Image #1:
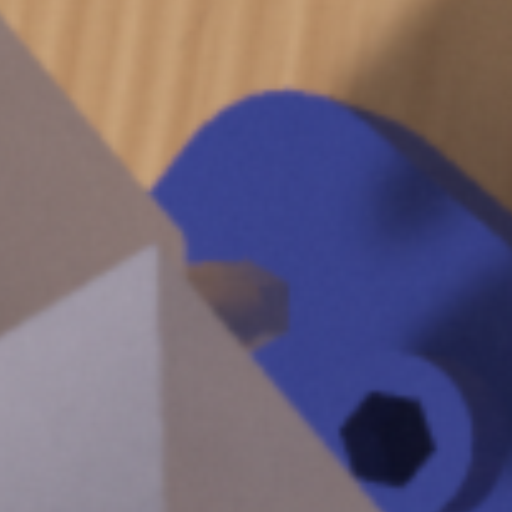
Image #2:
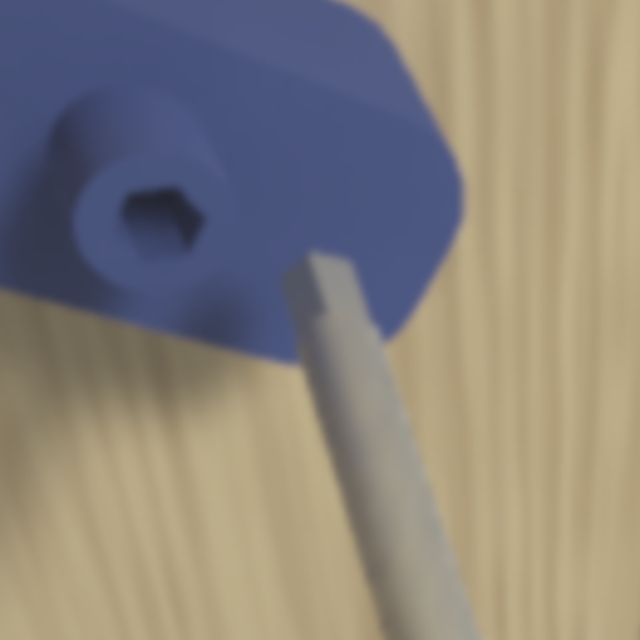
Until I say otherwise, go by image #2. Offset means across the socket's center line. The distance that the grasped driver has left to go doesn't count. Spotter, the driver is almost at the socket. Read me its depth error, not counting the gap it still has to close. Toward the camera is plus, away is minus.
-12.3 mm
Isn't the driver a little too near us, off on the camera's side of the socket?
No
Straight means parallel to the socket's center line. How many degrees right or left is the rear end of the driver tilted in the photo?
5° left.
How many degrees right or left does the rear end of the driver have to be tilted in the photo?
5° right.
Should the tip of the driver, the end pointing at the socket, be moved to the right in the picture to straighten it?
No
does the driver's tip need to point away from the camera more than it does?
no
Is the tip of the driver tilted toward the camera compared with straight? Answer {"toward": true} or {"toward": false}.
{"toward": false}
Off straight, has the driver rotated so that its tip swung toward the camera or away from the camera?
Away from the camera
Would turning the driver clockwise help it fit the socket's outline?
No.
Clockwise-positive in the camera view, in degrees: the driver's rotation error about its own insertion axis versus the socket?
20°
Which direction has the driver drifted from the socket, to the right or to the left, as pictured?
It has drifted to the right.
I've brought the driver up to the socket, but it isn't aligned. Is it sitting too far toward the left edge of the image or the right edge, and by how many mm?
The right edge, 12.0 mm
